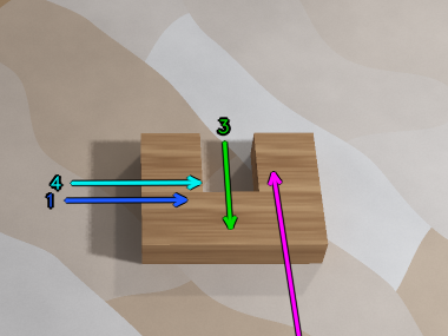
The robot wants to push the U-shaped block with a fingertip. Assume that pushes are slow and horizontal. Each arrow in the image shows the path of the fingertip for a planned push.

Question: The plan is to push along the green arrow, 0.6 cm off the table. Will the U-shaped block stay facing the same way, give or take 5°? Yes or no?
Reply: Yes

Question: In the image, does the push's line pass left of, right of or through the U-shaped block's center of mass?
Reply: Through it

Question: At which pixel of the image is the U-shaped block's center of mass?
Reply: [229, 202]

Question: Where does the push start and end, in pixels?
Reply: From [224, 142] to [230, 227]
